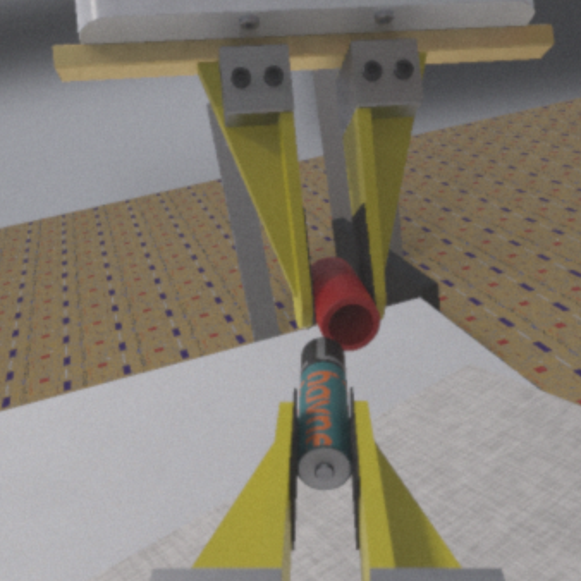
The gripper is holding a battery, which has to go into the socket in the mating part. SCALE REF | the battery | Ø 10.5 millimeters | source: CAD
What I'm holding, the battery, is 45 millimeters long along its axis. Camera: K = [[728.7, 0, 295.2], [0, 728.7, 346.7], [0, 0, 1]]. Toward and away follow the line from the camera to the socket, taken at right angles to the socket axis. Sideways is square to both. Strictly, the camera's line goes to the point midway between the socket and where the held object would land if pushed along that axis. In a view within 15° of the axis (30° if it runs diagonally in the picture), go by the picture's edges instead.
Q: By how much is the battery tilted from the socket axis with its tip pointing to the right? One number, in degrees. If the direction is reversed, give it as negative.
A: 9.7
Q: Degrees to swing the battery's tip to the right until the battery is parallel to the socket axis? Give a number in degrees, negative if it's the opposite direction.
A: -9.7
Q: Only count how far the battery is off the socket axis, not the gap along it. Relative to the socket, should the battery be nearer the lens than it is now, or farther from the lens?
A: Nearer
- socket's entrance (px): (351, 325)
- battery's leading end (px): (323, 355)
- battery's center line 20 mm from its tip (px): (323, 400)
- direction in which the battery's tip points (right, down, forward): [0.03, -0.46, 0.89]
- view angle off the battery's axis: 28.4°
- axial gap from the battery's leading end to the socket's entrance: 3.8 mm
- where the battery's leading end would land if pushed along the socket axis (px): (320, 348)
